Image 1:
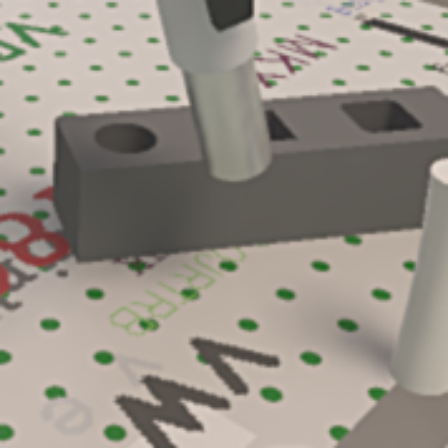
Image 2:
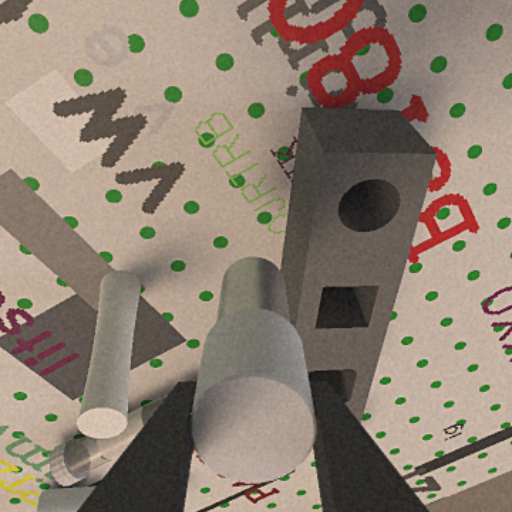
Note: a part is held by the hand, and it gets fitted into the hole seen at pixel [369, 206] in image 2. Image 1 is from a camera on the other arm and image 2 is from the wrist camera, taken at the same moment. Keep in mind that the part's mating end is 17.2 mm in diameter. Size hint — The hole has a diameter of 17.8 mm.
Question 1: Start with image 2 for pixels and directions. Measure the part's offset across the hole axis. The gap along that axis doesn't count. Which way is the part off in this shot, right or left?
It's off to the left.

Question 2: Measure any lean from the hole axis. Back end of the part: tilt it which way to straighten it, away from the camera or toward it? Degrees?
Away from the camera, 20°

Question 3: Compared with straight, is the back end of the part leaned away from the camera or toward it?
Toward the camera

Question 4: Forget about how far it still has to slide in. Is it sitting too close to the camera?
No

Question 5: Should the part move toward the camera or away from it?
toward
